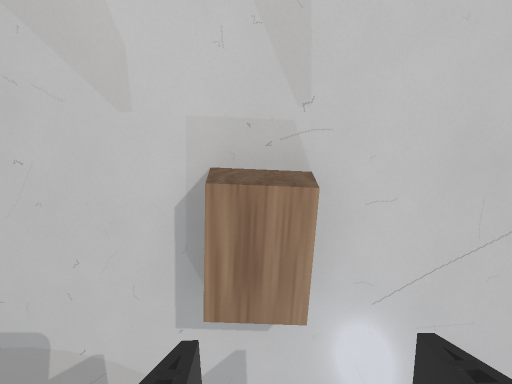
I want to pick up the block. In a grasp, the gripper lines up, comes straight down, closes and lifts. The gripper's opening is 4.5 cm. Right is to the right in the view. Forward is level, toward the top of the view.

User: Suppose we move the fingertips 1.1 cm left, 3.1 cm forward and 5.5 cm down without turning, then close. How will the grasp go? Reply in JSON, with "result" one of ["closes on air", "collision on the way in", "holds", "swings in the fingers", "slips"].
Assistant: {"result": "holds"}

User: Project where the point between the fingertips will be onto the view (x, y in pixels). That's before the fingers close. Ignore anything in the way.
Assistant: (255, 166)

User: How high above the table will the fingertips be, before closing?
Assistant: 0.4 cm

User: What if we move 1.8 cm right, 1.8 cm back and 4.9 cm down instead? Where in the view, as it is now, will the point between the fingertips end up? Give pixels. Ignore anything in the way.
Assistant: (342, 314)

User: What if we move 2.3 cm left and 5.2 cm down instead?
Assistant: (216, 261)

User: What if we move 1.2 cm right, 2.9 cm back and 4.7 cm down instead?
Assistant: (325, 348)
